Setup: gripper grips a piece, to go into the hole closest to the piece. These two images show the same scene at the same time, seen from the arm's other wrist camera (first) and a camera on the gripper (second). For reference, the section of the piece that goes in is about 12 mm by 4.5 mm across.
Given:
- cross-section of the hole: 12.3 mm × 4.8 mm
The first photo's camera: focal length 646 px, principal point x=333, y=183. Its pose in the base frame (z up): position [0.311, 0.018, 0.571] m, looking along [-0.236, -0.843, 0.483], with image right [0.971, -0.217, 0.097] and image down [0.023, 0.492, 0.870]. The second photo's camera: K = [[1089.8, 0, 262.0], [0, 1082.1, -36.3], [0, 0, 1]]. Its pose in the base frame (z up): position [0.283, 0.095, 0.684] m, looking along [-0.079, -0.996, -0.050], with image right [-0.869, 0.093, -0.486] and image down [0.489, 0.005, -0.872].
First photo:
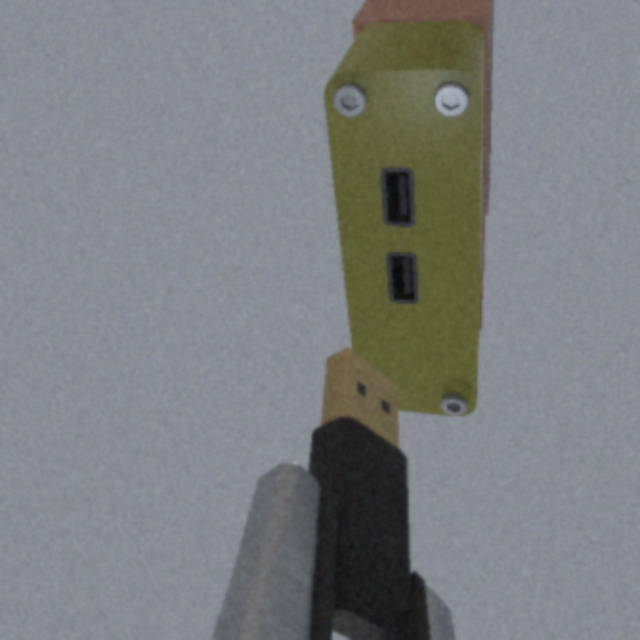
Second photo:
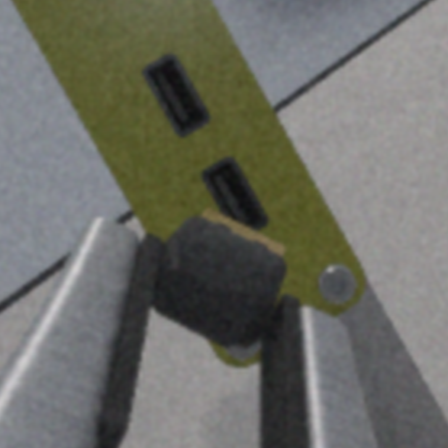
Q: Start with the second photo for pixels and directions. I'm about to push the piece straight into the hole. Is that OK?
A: No. Swing the piece's rear end 11 deg right and 3 deg down in the image, pivoting on its tip. Roll it 36 deg clockwise, as seen from its rear end. Shift the piece 2.4 mm right and 3.8 mm down in the image. Then slide it straight in.
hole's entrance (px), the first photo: x=398, y=197
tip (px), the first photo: x=362, y=370
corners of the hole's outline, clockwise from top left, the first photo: x=385, y=171, x=408, y=172, x=410, y=223, x=388, y=222
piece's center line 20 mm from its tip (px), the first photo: x=358, y=500
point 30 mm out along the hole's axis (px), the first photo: x=374, y=288
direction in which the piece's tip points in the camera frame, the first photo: [0.07, -0.61, 0.79]
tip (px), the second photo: x=239, y=242
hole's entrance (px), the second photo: x=235, y=197
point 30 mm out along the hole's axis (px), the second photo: x=248, y=241
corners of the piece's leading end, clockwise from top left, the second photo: x=207, y=207, x=286, y=246, x=272, y=276, x=193, y=237
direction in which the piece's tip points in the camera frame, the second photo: [0.10, 0.05, 0.99]
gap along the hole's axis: 44.4 mm
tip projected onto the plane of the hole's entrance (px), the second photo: x=221, y=176
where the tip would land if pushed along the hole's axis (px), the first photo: x=400, y=216
